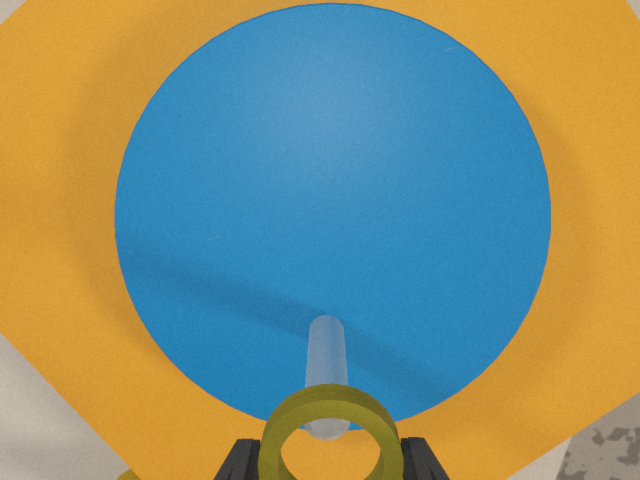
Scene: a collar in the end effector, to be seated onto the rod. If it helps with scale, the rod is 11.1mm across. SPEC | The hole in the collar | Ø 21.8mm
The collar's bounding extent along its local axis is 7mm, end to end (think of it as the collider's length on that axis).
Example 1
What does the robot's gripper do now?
It's lined up and straight, so push it straight on.
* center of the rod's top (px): (326, 423)
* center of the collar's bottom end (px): (330, 446)
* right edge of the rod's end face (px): (342, 423)
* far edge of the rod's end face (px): (326, 437)
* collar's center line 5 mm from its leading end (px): (330, 459)
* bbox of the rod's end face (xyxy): [311, 409, 342, 437]
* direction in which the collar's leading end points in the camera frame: [0.01, -0.22, 0.98]
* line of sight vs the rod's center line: 30.0 deg
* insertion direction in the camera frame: [0.01, -0.22, 0.98]
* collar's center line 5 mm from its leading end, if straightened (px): (330, 459)
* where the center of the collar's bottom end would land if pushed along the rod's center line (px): (330, 430)
